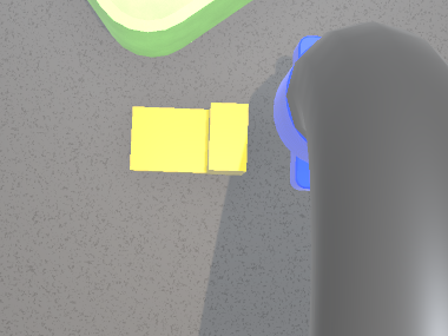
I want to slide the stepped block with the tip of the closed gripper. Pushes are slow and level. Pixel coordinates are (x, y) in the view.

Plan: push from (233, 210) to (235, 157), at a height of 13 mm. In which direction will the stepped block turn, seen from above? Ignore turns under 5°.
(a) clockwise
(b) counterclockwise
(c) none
b
